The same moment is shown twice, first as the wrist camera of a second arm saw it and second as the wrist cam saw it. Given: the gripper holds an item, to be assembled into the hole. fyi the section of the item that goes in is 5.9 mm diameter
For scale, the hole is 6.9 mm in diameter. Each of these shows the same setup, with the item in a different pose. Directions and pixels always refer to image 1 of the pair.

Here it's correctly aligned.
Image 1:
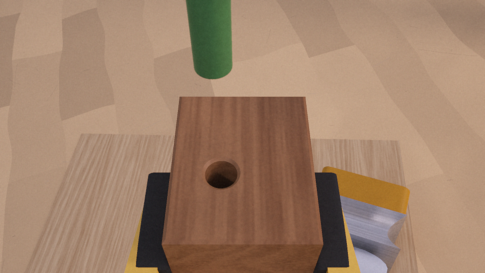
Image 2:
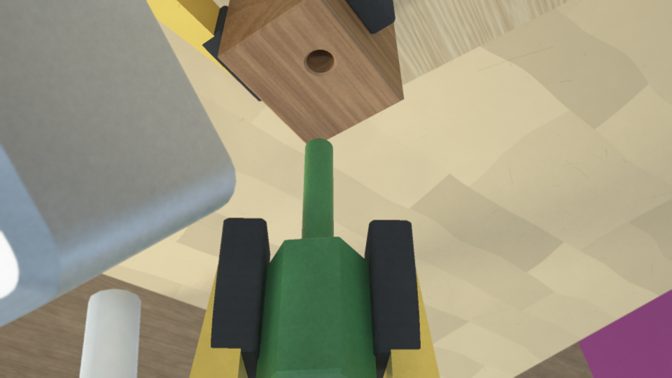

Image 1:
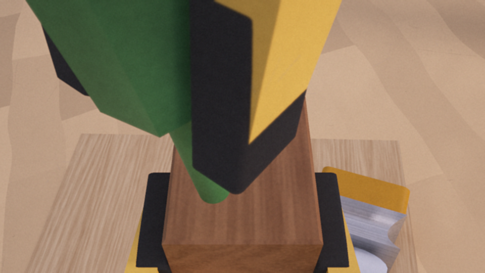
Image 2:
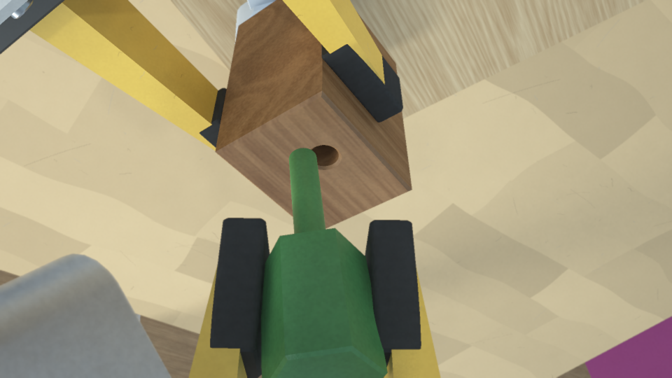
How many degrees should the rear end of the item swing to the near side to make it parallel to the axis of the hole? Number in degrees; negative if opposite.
-1
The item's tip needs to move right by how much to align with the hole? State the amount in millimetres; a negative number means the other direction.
1
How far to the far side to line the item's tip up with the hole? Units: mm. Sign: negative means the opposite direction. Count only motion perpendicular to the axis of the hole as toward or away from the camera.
8
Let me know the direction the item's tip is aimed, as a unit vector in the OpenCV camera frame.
[0.14, 0.57, 0.81]

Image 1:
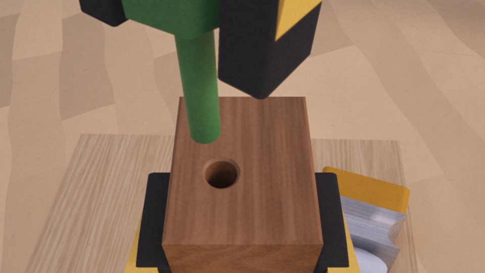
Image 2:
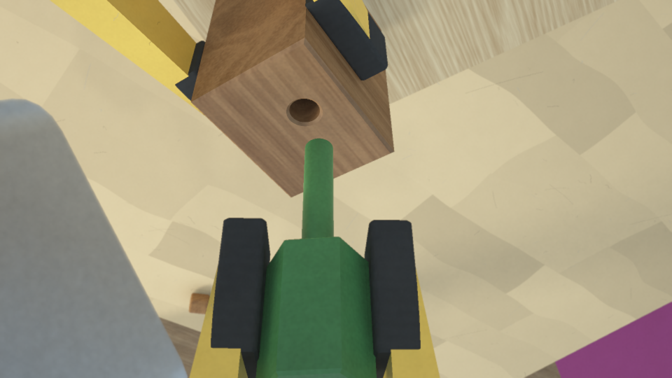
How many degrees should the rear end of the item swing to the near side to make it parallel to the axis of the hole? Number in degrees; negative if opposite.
0
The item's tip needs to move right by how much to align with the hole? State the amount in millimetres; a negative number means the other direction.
2
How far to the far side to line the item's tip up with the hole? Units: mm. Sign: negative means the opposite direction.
-2
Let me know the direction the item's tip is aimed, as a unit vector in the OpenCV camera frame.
[0.00, 0.61, 0.79]
